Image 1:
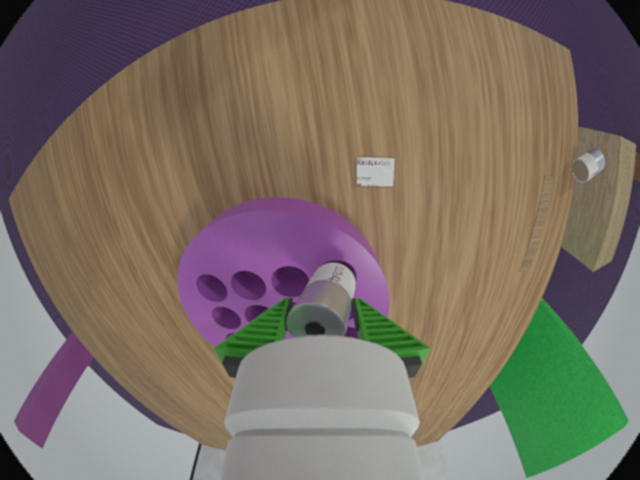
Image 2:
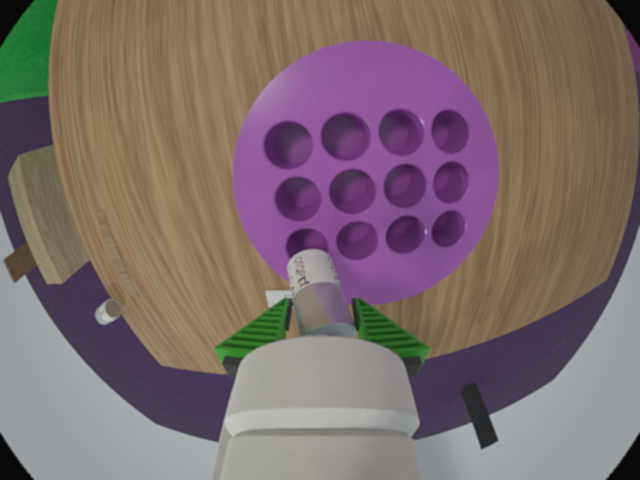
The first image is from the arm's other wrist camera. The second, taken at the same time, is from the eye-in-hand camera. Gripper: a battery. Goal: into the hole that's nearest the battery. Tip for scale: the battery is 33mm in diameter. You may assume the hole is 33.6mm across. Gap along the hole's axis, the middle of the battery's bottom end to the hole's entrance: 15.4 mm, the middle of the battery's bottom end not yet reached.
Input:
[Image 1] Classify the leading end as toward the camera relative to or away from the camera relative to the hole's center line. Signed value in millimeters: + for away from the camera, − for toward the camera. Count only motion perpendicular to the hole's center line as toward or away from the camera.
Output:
-6.7
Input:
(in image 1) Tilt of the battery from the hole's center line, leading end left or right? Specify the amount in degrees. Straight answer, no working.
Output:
right, 11.0°
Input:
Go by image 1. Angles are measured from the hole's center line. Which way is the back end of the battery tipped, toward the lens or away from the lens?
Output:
Toward the lens
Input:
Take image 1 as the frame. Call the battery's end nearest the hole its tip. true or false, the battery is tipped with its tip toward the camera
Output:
false
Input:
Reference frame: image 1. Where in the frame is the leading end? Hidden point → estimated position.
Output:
[333, 282]
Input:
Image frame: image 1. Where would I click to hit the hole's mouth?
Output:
[336, 278]
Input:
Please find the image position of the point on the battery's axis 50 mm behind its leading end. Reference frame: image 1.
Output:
[319, 318]
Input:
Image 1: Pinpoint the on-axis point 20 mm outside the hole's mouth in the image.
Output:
[337, 293]
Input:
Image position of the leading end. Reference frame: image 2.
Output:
[309, 266]
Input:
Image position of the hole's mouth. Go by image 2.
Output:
[307, 248]
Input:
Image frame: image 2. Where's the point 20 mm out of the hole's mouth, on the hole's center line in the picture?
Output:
[305, 262]
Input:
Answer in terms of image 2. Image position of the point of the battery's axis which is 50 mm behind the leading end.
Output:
[324, 323]
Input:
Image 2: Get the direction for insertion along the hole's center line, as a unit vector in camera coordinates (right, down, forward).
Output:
[0.01, -0.44, 0.90]
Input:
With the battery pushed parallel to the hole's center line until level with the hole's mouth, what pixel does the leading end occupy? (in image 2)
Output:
[310, 255]
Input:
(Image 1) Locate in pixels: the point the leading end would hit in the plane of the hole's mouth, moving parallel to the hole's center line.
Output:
[333, 271]
